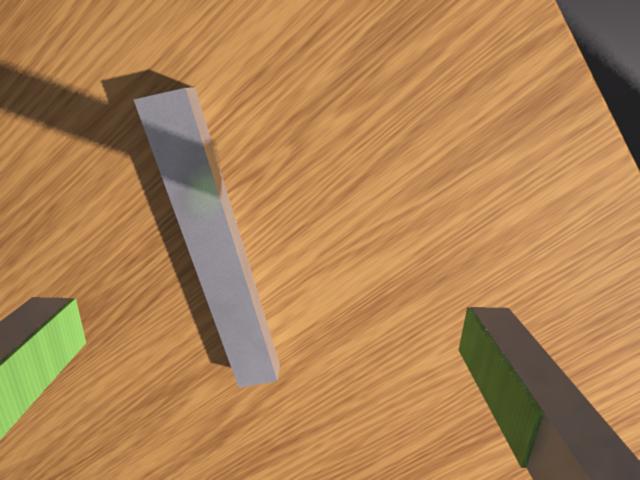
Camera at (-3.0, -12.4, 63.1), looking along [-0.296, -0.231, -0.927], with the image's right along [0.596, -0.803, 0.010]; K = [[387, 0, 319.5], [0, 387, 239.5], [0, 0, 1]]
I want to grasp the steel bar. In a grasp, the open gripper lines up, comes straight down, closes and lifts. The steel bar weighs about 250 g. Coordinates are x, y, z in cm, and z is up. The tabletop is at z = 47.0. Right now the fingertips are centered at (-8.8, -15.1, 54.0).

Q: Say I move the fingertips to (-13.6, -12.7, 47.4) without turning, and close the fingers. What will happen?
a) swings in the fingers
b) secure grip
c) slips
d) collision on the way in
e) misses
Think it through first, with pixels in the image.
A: Open fingertips: (68, 284) and (300, 289)
Their height above the table: 0.4 cm
Way in: clear.
The fingers overlap it by 0.9 cm from their tips.
Width at the pads: 1.9 cm
Once gripped, the pads press on it head-on.
Weight: about 250 g
Center of mass: (219, 255), 1.8 cm horizontally from the middle of where it's gripped
The pads can hold that.
Answer: b

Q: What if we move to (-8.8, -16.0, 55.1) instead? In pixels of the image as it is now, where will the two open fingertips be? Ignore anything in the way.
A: (89, 360) and (500, 368)

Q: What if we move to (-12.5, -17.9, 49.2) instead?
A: (168, 349) and (410, 354)
